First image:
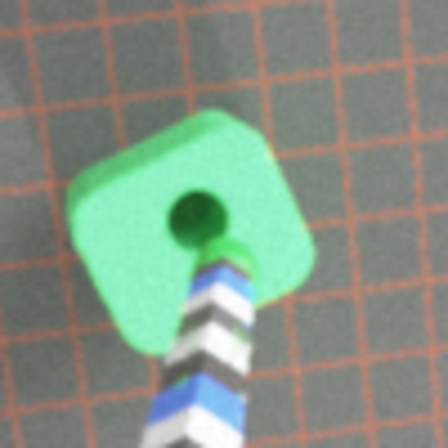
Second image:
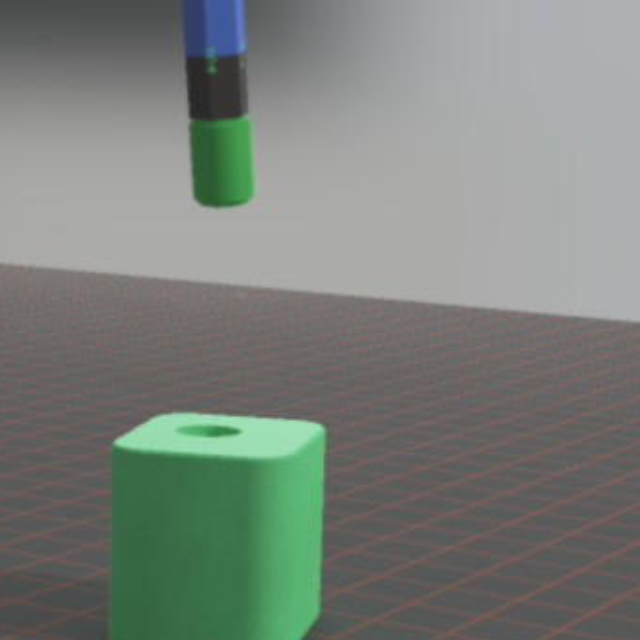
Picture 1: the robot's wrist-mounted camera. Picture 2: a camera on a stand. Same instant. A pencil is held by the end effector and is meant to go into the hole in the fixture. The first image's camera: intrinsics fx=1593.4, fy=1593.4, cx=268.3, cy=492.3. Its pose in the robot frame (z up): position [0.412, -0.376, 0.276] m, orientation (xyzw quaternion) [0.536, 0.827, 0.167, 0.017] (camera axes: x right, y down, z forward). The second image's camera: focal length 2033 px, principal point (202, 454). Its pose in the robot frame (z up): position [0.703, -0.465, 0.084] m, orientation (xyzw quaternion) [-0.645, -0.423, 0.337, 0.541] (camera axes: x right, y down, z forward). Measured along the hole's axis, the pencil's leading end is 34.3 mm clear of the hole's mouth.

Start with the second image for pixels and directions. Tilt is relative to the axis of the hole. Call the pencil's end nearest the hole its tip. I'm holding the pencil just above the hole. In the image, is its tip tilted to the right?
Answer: Yes
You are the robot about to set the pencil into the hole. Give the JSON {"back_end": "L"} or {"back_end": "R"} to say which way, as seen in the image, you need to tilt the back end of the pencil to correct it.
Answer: {"back_end": "R"}
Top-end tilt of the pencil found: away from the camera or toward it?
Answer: The top end is tilted 8.0° toward the camera.
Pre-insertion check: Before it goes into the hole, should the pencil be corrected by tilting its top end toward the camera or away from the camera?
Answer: Its top end should be tilted 8.0° away from the camera.
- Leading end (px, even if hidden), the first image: (225, 269)
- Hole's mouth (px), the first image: (198, 221)
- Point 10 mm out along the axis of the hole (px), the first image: (205, 230)
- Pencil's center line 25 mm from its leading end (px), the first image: (218, 309)
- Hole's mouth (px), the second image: (208, 430)
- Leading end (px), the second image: (224, 202)
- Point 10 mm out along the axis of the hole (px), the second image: (210, 365)
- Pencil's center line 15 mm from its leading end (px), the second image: (218, 100)
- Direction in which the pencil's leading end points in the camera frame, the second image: [0.06, 0.94, 0.32]
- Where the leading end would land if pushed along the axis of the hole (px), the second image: (218, 432)
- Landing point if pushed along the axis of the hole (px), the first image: (198, 233)
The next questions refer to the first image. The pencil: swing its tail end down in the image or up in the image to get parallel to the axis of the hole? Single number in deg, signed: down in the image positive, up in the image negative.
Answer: -1.5
